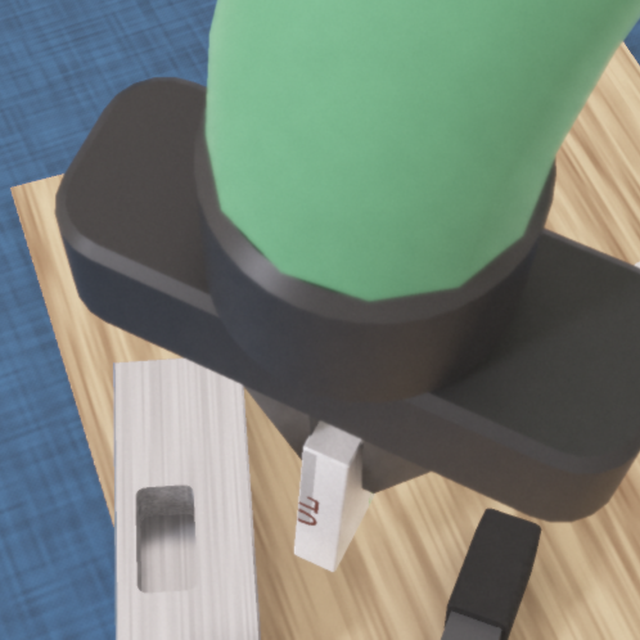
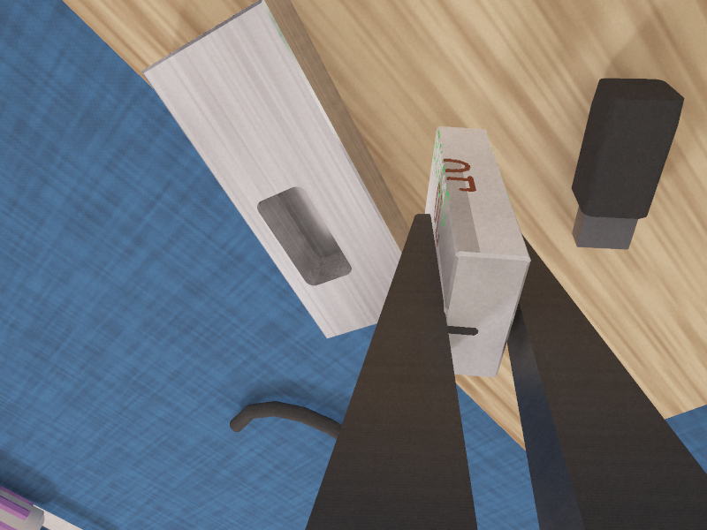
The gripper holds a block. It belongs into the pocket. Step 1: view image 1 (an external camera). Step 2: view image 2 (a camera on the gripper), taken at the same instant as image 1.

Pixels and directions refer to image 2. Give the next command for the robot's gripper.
Swing the block's back end 4 degrees to the left, pivoting on its tip. Roll it 30 degrees anticlockwise, as seen from its back end. Move the block 35 mm to the left and 27 mm further from the camera. Then push it straight in.

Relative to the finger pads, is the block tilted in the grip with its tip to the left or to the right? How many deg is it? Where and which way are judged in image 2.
3 degrees right

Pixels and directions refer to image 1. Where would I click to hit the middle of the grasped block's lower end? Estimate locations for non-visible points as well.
x=336, y=521

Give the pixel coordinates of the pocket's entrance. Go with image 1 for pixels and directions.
x=165, y=537

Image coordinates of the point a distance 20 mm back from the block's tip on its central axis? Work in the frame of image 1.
x=340, y=483

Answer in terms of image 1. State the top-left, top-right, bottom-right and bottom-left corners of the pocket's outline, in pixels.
x=135, y=488, x=193, y=484, x=197, y=589, x=137, y=593

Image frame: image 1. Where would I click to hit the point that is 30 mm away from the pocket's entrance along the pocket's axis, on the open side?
x=156, y=476

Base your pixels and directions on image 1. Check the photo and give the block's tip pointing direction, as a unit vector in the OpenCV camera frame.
[-0.02, 0.61, 0.80]

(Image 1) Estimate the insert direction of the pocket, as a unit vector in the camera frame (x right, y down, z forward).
[0.04, 0.63, 0.78]

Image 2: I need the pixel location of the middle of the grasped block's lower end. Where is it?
x=453, y=179

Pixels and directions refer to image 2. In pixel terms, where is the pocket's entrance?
x=305, y=239

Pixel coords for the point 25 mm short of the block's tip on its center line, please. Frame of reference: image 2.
x=462, y=232

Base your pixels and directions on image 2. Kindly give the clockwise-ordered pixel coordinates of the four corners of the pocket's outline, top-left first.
x=253, y=204, x=300, y=183, x=354, y=272, x=309, y=287

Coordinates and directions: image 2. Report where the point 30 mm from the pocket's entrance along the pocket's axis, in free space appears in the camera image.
x=279, y=307

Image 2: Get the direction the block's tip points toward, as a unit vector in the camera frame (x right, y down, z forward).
[0.07, -0.58, 0.81]

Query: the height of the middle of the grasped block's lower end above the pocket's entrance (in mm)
1

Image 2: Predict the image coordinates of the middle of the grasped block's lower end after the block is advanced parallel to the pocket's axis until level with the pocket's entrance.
x=452, y=178

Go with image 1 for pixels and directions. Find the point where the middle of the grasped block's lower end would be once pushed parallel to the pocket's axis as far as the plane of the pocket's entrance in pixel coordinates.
x=336, y=522

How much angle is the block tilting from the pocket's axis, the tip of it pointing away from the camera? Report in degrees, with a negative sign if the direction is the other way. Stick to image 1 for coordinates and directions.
+2

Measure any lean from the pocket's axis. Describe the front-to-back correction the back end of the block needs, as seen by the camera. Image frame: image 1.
Leaning away from the camera
